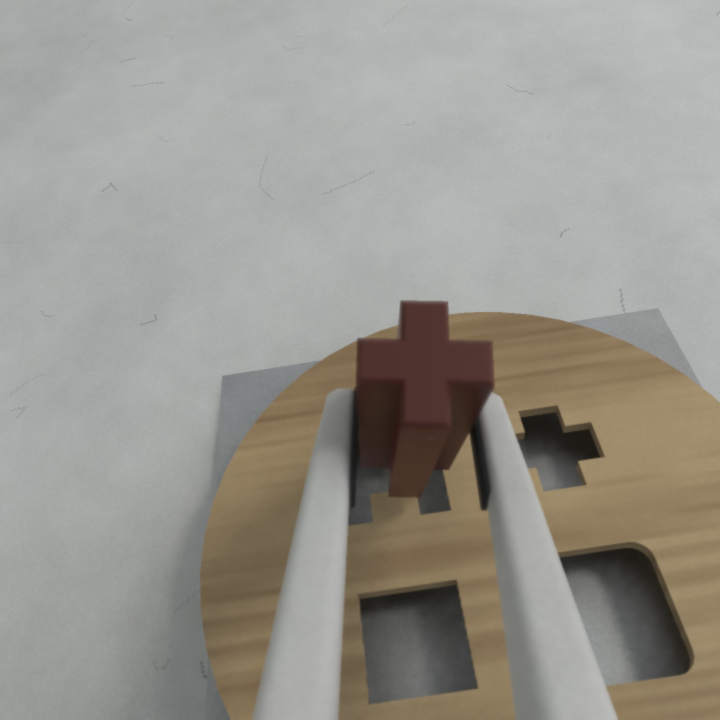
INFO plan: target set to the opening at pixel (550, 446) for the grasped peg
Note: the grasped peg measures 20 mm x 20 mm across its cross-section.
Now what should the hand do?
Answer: Tilt the grasped peg's back end 8.4° left and 17.0° away from the camera, pivoting on its tip. Twist it 8.5° counterclockwise, as seen from its back end. Move the grasped peg 33.8 mm right and 10.1 mm away from the camera. Then slide it straight in.
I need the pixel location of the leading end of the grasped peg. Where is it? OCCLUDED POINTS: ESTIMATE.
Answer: (404, 454)
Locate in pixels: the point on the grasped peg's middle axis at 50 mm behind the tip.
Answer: (420, 380)
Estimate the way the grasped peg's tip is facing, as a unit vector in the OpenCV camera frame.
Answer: [0.01, 0.36, 0.93]
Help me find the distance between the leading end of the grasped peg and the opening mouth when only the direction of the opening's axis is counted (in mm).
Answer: 8.6 mm
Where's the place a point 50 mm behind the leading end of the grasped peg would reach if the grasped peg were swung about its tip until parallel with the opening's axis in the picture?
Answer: (385, 301)
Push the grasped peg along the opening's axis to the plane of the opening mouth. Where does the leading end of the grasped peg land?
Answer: (407, 472)
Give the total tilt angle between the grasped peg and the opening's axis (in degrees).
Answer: 18.9°
